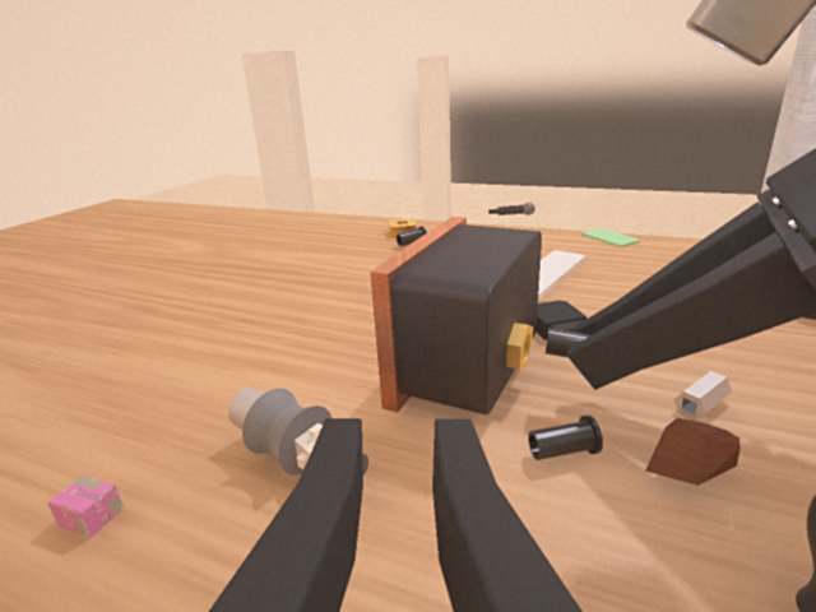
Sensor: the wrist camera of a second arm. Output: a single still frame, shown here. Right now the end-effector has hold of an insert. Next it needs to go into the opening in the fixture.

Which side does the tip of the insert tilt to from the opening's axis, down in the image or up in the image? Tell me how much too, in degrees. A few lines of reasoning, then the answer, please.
Tip at (547, 341)
10 mm back along its center line: (568, 344)
If it were straight, that would be at (568, 344)
The difference has a component of 0.2 px up in the image
At about 2.08 px/mm, that's 0.2 / 2.08 = 0.1 mm
Its back end leans asin(0.1 / 10) = 1° that way, so its tip points down in the image
Answer: down, 1°
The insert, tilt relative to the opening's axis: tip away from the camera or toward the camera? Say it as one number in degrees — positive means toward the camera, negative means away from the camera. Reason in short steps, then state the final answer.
If it were straight, the insert would be seen about 80° from end-on
It's seen about 91° from end-on
Its back end leans 91 - 80 = 11° away from the camera, so its tip points toward the camera
Answer: +11
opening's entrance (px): (526, 347)
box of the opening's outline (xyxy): [522, 333, 530, 361]
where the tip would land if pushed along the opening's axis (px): (524, 337)
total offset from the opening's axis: 10.6 mm
